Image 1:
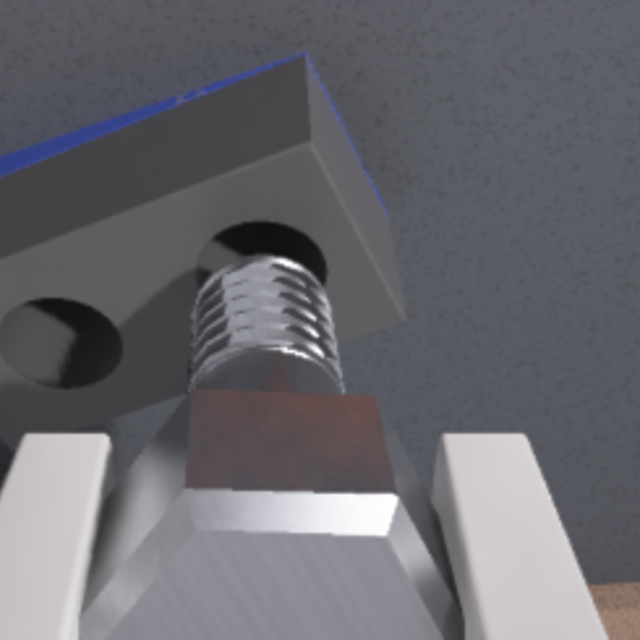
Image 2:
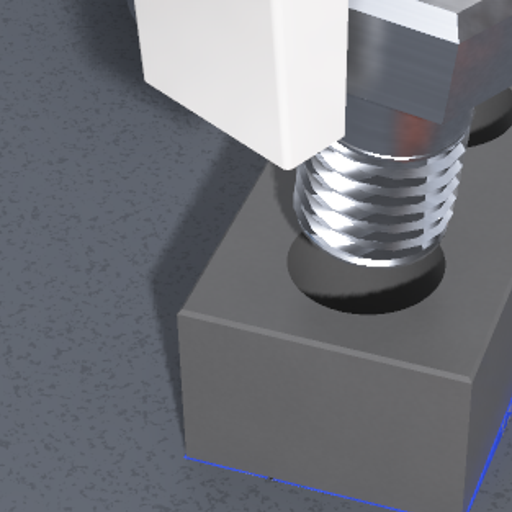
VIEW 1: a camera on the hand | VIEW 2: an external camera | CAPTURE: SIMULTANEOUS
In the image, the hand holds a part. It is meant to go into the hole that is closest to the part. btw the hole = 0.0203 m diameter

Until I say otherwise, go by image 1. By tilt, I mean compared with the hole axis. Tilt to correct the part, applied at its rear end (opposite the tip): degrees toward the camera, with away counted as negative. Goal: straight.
-10°

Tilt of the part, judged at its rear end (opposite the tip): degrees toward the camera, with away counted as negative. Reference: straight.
10°

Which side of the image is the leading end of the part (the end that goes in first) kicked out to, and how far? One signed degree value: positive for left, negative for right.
2°

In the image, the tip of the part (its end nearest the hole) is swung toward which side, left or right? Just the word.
left

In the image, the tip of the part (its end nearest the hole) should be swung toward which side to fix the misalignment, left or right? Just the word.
right

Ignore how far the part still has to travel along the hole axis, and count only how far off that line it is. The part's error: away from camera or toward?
Toward the camera.

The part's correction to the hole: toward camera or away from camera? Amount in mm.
Away from camera, 0.8 mm.

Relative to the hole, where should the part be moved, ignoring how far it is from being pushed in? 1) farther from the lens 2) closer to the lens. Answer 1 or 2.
1
